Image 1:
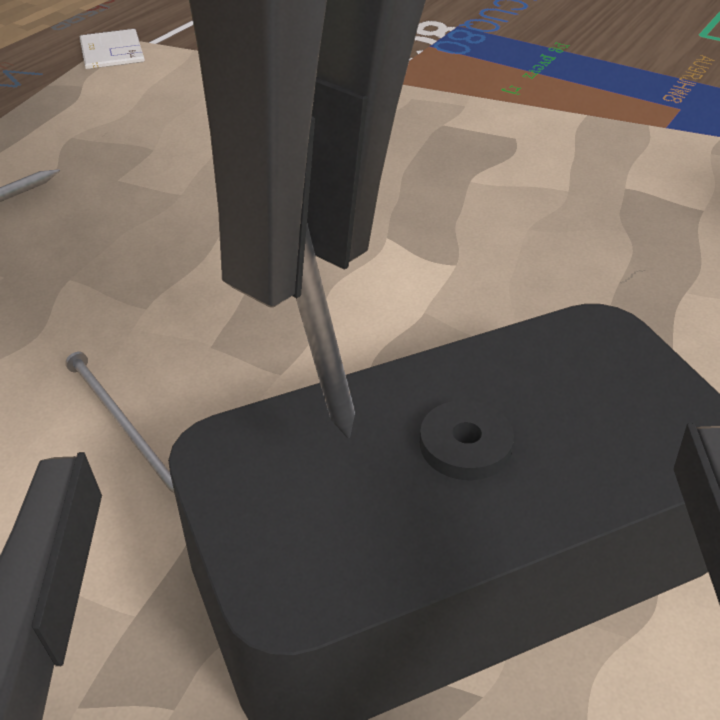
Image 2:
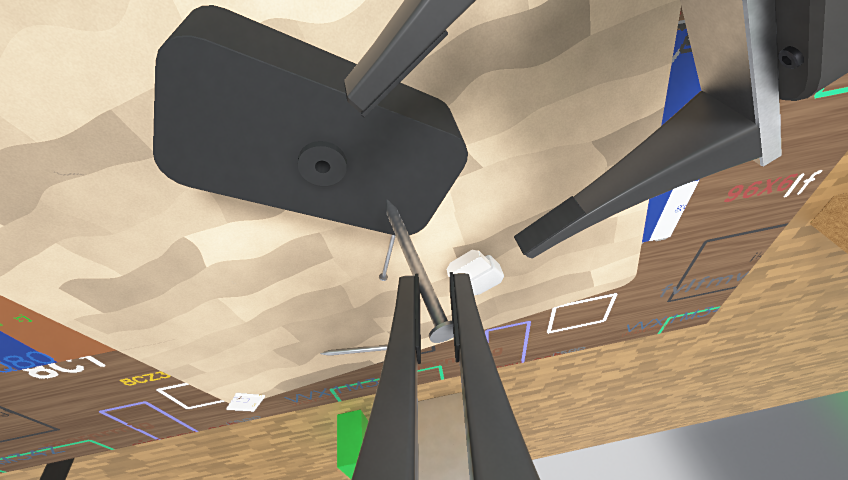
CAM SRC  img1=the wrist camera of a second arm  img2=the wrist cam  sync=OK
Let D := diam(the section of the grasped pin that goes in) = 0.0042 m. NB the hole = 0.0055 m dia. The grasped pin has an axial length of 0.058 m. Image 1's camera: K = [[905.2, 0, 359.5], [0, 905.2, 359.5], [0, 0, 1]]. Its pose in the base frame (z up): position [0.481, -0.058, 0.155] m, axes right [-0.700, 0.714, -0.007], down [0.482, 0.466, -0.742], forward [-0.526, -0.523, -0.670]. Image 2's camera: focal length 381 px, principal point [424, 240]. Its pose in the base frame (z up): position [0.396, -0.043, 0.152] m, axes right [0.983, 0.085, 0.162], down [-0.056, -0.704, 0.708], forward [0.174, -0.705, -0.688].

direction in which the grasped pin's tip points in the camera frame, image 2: [-0.34, -0.70, 0.63]
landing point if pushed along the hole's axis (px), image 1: [349, 475]

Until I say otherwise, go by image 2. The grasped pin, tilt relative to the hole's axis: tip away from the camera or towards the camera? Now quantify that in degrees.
towards, 1°

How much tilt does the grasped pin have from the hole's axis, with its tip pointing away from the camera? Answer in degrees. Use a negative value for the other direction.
-1

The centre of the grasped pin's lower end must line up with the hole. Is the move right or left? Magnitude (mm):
left, 22.5 mm

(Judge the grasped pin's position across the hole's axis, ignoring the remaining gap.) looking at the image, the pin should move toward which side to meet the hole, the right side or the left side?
the left side
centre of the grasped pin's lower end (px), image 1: [348, 436]
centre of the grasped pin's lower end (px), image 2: [386, 200]
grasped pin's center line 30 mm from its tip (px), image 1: [315, 315]
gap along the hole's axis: 10.1 mm
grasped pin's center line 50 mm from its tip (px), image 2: [435, 309]
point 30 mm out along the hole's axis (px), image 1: [480, 306]
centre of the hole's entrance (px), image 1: [467, 432]
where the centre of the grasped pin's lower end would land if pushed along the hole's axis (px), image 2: [384, 183]
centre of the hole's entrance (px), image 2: [322, 167]

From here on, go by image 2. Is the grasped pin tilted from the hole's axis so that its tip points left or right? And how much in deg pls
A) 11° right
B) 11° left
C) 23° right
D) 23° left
B

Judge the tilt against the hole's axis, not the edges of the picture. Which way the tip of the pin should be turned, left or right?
It should be turned to the right.

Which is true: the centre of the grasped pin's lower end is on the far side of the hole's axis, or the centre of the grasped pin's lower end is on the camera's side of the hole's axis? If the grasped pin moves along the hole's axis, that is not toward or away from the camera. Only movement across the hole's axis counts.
far side
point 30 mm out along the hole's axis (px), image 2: [320, 222]

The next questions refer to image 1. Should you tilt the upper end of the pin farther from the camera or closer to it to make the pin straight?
farther
